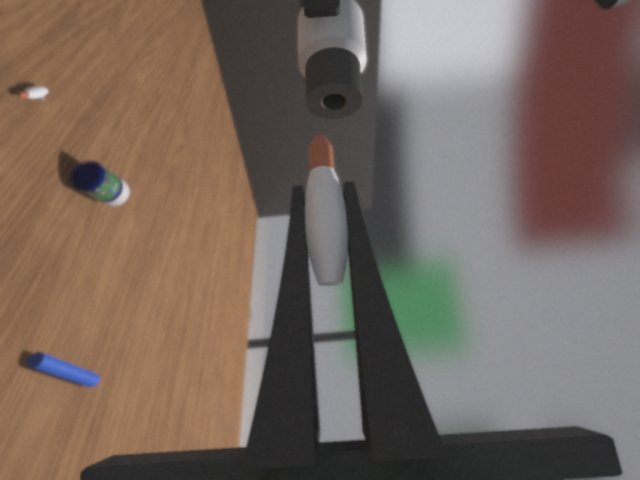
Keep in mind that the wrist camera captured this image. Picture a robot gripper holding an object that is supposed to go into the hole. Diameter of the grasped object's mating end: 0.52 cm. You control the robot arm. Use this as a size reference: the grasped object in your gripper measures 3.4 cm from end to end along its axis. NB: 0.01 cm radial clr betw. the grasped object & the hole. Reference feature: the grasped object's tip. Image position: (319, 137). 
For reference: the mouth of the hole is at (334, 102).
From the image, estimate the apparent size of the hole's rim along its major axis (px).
24 px
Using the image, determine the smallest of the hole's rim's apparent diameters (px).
15 px
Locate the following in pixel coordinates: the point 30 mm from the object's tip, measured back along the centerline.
(329, 266)
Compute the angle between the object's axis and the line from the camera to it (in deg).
56.8°
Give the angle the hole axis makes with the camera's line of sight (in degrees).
53.7°
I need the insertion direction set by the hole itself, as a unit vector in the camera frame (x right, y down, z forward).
[-0.03, -0.96, 0.28]
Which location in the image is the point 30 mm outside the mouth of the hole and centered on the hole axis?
(340, 228)
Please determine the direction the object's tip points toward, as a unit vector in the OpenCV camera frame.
[-0.06, -0.95, 0.31]
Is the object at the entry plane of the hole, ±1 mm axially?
no
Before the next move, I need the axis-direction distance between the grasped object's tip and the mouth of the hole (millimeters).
7.6 mm
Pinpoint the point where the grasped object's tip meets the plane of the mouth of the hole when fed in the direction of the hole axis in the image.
(318, 108)
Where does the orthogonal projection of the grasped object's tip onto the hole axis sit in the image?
(335, 132)
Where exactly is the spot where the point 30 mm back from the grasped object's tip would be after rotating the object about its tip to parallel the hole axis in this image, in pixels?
(324, 267)
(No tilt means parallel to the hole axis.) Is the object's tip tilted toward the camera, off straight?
No.
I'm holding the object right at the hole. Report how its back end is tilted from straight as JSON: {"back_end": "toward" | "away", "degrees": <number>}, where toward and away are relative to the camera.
{"back_end": "toward", "degrees": 1.8}
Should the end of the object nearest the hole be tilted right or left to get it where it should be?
right
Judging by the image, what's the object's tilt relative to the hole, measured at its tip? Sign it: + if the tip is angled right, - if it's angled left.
-2.0°
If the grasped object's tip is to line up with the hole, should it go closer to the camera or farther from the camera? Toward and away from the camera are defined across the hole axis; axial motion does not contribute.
closer
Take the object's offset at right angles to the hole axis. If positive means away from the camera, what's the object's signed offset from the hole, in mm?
+2.1 mm
